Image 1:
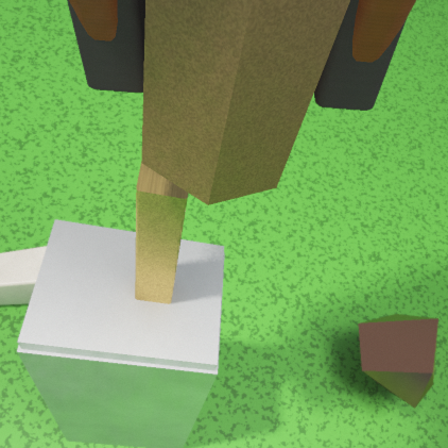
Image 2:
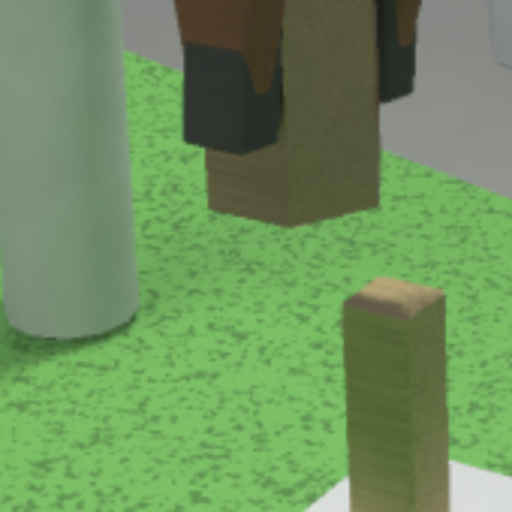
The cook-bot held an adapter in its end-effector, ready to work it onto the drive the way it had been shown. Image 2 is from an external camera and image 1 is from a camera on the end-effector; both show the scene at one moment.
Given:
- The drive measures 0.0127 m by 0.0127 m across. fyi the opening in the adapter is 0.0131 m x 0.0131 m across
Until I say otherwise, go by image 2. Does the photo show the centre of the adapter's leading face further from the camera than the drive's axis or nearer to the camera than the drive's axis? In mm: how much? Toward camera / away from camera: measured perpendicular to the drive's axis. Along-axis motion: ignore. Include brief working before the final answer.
Image 2: leading end at [296, 190], drive at [393, 298]
Image 1: leading end at [212, 149], drive at [164, 176]
Let g be the gap along the axis, d the offset away from image 2's camera, and s the offset to the right in image 2
s ≈ -14.8 mm
In image 2 it looks 17.4 mm out along the axis: 0.9 g + 0.43 d + 0.01 s = 17.4
In image 1 it looks 9.2 mm across the axis (right is positive): -0.86 d - 0.5 s = 9.2
Solving: g = 20.5 mm, d = -2.1 mm
Answer: 2.1 mm nearer

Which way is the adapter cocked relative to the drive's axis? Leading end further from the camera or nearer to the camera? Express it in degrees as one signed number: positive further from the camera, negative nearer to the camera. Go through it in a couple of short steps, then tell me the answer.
Leading end at [296, 190]
30 mm back along its center line: [287, 11]
If it were straight, that would be at [287, 11]
The difference has a component of 0.0 px nearer to the camera
At about 2.12 px/mm, that's 0.0 / 2.12 = 0.0 mm
Its upper end leans asin(0.0 / 30) = 0° that way
Answer: 0

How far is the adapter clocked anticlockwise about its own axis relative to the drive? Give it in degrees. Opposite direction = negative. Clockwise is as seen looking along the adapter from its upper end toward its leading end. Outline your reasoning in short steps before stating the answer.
Across its leading end, its midline runs from [221, 174] to [373, 207]
Matched to the drive, that would run from [221, 174] to [373, 206]
So it's rolled about 0°
Answer: 0
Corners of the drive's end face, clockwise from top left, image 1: [142, 154], [191, 163], [187, 199], [135, 190]
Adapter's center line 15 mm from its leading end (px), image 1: [226, 80]
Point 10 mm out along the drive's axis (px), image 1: [167, 144]
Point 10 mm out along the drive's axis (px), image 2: [391, 241]
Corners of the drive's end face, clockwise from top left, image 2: [339, 305], [380, 275], [447, 290], [406, 321]
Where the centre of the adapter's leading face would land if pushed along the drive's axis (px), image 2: [301, 307]
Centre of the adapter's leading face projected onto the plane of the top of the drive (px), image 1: [199, 216]
